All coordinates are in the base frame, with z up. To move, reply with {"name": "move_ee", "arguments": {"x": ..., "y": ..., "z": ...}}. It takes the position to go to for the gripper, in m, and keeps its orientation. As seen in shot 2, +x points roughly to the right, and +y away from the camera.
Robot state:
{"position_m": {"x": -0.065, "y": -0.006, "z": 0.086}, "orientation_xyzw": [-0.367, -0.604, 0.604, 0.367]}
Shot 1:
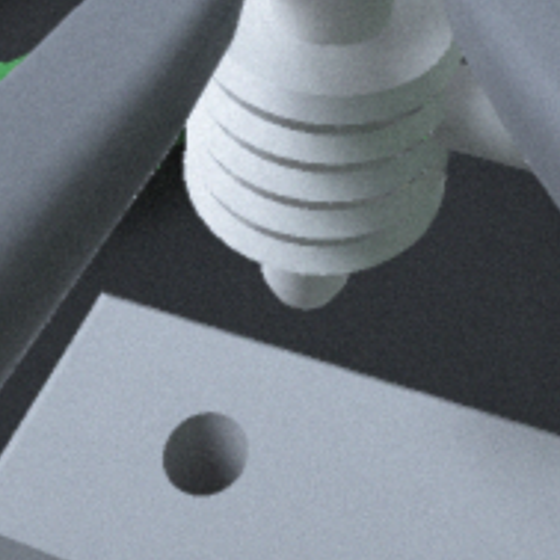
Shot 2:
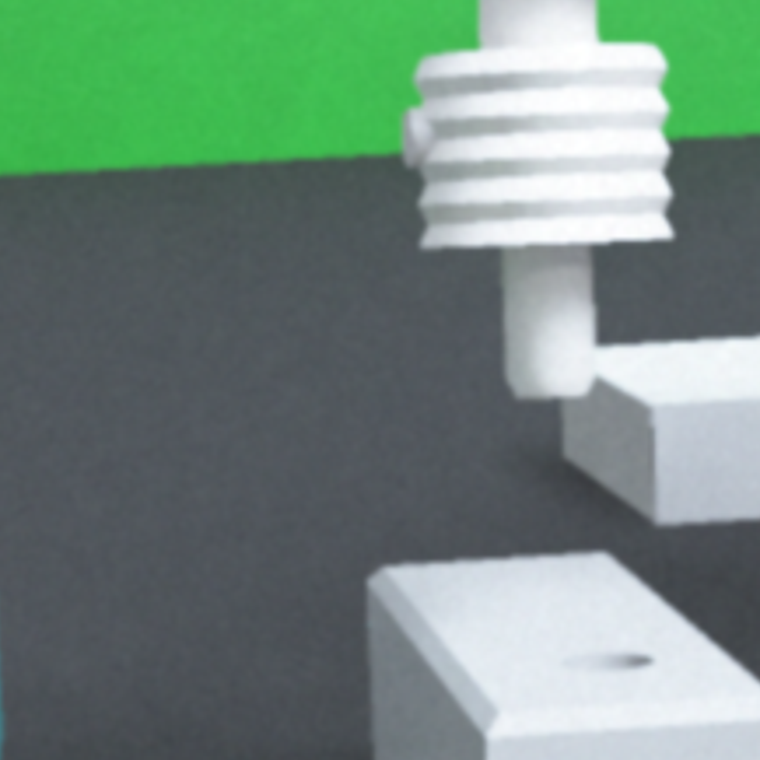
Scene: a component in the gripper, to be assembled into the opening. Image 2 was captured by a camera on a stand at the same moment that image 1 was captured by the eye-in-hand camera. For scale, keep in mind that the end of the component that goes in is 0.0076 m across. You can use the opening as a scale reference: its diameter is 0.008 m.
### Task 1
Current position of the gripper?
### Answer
{"x": -0.065, "y": -0.006, "z": 0.086}
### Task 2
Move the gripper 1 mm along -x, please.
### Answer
{"name": "move_ee", "arguments": {"x": -0.066, "y": -0.006, "z": 0.086}}
